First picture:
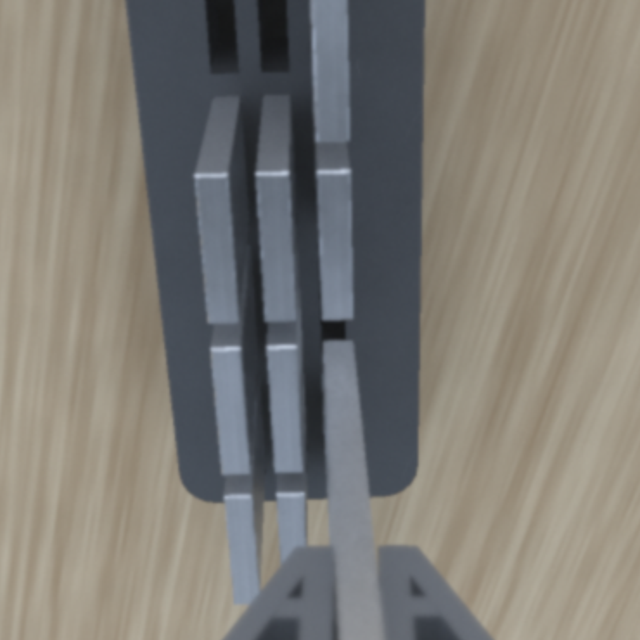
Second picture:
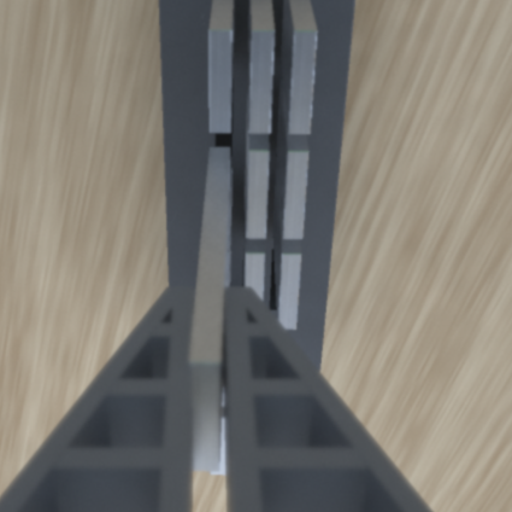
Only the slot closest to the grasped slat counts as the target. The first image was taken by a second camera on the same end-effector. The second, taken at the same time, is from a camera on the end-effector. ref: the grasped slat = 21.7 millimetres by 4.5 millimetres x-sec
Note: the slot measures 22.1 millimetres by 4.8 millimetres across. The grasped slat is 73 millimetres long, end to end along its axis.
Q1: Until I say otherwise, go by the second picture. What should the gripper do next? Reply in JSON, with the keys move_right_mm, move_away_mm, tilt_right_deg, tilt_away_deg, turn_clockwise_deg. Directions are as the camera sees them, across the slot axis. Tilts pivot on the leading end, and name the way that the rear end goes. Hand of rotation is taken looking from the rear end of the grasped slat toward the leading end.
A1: {"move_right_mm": 0.0, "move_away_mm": 0.0, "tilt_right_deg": 0, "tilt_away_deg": 0, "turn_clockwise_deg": 0}
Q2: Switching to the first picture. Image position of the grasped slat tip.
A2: (339, 405)
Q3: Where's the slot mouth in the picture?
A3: (332, 300)
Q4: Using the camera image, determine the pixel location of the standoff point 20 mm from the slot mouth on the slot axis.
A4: (335, 345)
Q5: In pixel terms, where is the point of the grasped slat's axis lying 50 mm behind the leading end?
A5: (354, 598)
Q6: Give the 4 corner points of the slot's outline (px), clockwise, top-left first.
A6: (317, 242), (344, 241), (346, 354), (321, 355)
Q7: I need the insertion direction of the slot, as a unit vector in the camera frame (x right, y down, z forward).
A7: [-0.04, -0.55, 0.83]
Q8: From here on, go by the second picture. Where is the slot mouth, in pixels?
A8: (224, 117)
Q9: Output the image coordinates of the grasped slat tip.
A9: (219, 192)
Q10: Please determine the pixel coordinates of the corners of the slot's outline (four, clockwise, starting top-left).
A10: (215, 77), (233, 77), (232, 156), (214, 155)
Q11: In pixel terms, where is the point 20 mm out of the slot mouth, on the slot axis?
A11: (222, 149)
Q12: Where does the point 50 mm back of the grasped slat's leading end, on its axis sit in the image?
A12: (211, 325)
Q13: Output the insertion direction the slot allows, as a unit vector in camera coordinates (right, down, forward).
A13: [0.04, -0.55, 0.83]
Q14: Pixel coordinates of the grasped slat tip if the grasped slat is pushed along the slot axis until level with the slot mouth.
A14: (224, 117)
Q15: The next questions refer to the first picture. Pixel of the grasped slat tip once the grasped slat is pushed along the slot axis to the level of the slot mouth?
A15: (332, 300)
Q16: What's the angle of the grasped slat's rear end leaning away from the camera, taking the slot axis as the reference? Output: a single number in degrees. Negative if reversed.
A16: 0
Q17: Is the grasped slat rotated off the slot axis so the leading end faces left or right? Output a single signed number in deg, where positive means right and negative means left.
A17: 0
